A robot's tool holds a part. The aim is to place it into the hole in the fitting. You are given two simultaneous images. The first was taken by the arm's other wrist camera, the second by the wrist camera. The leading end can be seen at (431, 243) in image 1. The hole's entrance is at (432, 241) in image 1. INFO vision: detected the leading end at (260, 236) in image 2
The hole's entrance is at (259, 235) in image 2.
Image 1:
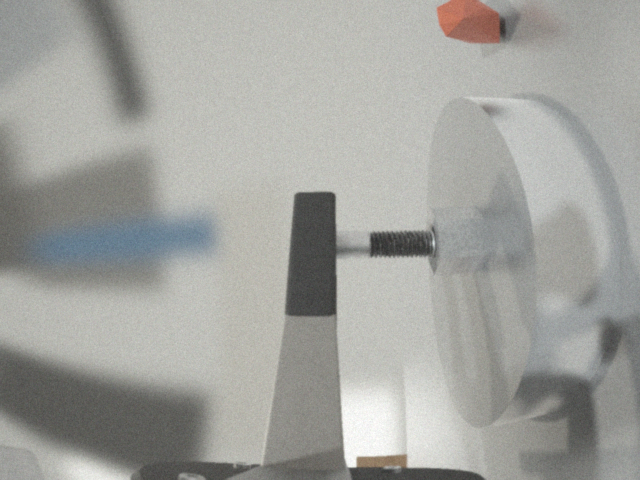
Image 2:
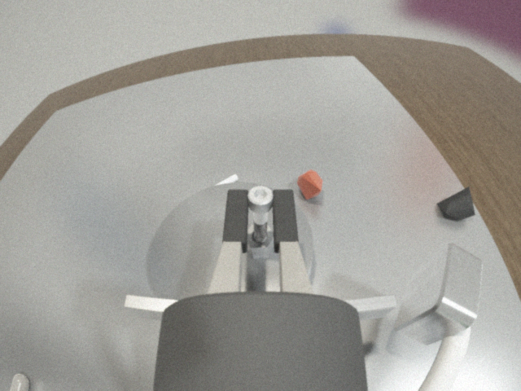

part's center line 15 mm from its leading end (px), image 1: (380, 244)
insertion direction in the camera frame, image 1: [0.99, -0.06, -0.14]
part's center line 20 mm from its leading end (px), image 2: (260, 217)
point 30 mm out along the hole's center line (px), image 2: (252, 204)
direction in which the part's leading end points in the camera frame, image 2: [0.00, 0.66, 0.75]
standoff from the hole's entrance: 0.0005 m
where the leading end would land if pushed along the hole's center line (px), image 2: (260, 237)
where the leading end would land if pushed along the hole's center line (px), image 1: (433, 243)
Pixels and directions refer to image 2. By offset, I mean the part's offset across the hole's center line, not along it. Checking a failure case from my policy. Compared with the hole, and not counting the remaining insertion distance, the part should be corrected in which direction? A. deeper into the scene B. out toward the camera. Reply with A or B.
A
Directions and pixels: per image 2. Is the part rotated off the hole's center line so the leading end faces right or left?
left
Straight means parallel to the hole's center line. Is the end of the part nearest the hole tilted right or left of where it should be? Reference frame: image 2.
left
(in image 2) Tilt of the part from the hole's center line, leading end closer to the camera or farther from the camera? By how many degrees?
1 degree farther
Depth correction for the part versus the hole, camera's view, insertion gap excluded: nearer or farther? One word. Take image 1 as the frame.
farther
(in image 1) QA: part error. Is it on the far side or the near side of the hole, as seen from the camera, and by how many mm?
Near side, 1.4 mm
